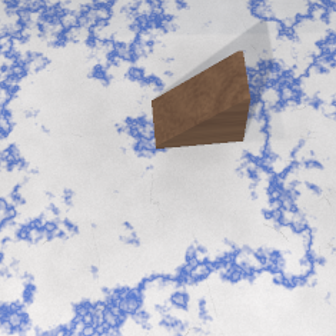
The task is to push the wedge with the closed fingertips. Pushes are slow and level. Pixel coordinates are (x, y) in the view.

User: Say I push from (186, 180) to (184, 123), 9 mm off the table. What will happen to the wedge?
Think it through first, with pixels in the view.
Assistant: In the view, it goes mostly up.
The center of mass is at (210, 106). Projected to the push's height, it's at (210, 112).
The push's line passes left of the center of mass.
Pushing up, left of the center of mass, turns it clockwise.
Answer: It slides, and turns clockwise by about 25° (seen from above).
